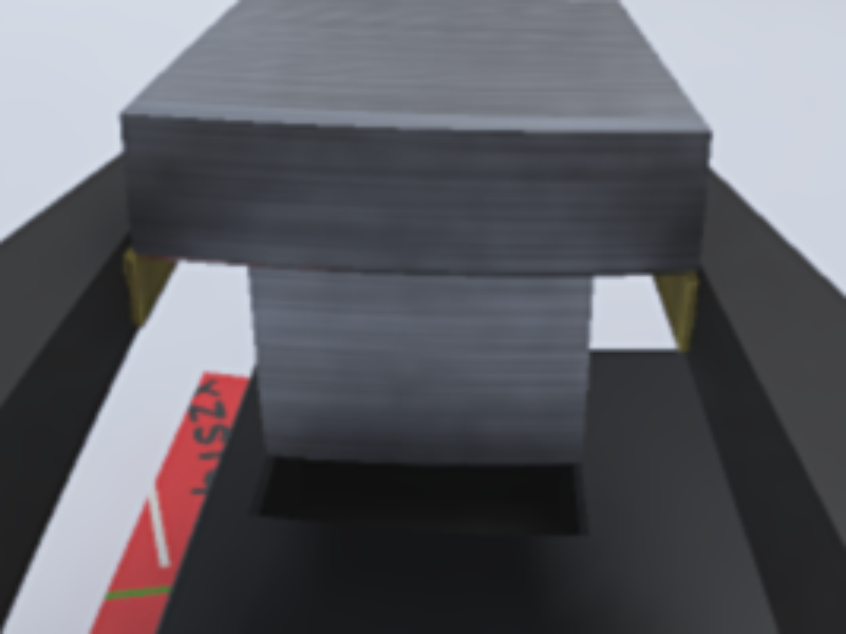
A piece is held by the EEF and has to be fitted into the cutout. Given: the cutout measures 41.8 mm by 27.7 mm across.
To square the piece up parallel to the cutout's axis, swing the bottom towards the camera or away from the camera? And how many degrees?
1.8° away
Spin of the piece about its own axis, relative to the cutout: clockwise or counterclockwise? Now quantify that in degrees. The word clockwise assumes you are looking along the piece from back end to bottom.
2.0° counterclockwise
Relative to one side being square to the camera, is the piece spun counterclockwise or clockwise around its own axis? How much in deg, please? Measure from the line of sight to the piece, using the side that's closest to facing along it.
2.4° clockwise
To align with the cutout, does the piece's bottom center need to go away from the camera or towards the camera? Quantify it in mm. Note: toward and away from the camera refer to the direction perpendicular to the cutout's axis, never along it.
4.7 mm away
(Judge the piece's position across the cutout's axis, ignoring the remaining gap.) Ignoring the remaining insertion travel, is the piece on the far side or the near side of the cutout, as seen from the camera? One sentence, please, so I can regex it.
It is on the near side.
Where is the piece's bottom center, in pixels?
(426, 414)
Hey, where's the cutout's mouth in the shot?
(424, 458)
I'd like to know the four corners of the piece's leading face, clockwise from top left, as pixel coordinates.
(302, 364), (555, 371), (570, 464), (278, 456)
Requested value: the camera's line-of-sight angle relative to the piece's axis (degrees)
53.6
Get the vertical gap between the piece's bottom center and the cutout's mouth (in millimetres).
11.9
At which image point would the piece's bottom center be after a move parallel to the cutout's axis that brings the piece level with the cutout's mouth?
(426, 480)
